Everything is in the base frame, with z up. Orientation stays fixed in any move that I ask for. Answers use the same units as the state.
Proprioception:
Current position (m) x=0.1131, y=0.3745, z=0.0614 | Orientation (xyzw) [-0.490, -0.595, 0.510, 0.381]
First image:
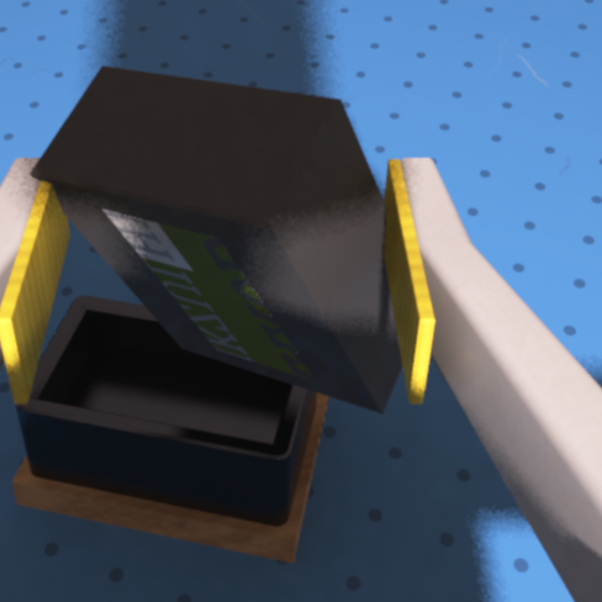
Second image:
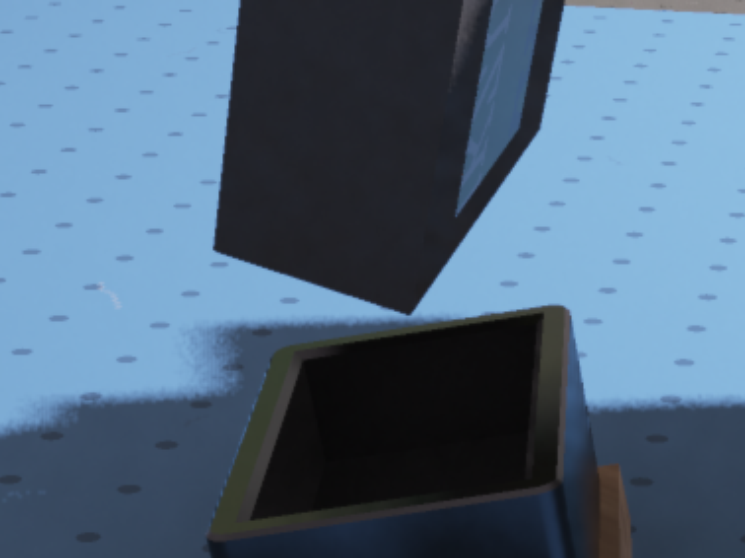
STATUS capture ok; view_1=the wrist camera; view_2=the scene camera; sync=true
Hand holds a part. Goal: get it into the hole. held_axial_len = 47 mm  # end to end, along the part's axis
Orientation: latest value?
[-0.490, -0.595, 0.510, 0.381]
